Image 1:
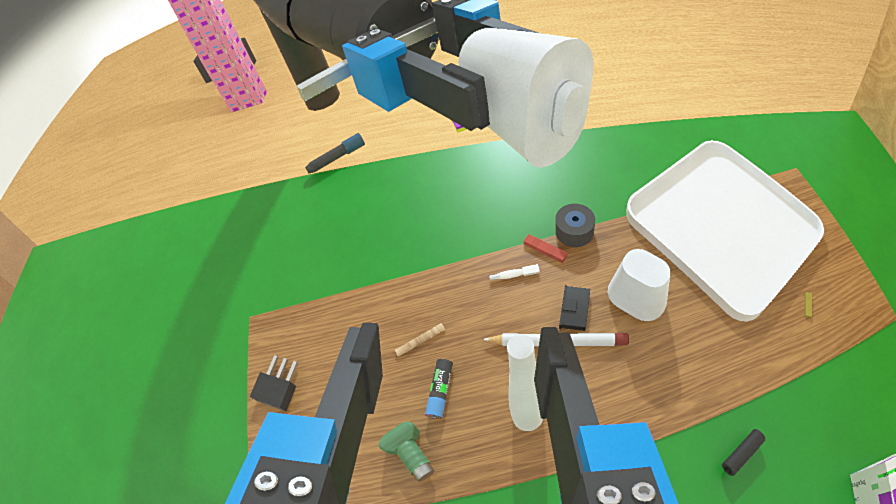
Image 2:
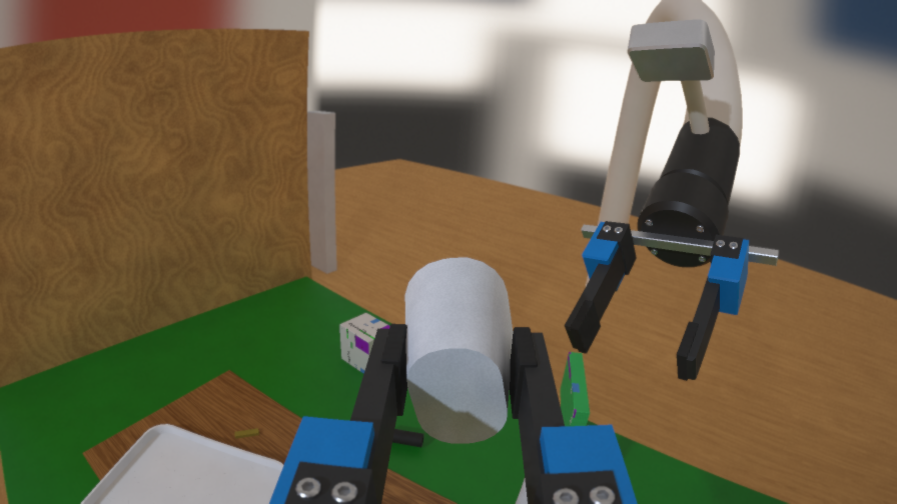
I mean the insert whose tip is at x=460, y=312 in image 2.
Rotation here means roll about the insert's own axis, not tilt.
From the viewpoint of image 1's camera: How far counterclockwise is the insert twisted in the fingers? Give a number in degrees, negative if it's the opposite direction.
-11
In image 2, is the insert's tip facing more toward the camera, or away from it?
away
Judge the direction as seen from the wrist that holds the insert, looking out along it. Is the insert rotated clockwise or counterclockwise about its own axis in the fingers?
counterclockwise
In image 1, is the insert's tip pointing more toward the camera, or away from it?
toward
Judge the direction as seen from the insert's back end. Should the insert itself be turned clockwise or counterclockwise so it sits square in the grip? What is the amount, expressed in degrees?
11° clockwise
